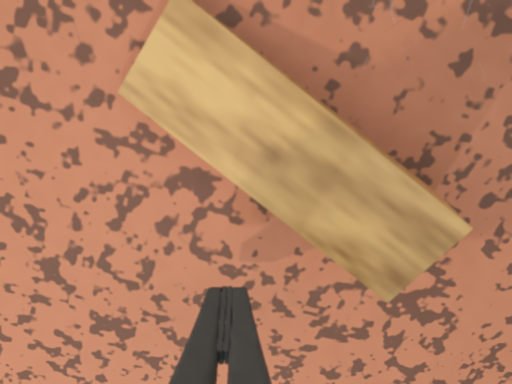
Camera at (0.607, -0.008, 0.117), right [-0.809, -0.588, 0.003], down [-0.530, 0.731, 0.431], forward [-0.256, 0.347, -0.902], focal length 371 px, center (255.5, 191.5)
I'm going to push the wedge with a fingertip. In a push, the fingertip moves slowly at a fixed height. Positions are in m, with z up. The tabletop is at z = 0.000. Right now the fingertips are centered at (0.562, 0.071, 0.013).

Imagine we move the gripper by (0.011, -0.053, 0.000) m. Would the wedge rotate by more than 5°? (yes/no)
yes

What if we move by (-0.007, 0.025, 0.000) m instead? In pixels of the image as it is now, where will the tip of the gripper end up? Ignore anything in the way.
(206, 341)
